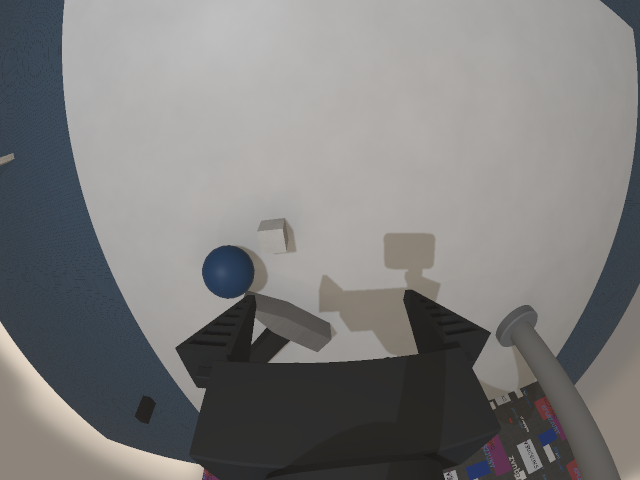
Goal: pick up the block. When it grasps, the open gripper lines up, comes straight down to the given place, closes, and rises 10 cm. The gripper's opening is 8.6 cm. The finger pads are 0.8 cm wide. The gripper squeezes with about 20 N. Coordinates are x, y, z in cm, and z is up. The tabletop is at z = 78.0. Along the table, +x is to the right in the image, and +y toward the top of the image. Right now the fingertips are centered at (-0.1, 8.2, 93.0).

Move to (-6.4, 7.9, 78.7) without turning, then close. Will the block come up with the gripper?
No

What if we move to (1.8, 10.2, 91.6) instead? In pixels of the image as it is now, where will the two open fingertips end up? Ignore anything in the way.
(288, 256) and (431, 251)

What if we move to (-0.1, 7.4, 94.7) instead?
(252, 331) and (410, 324)
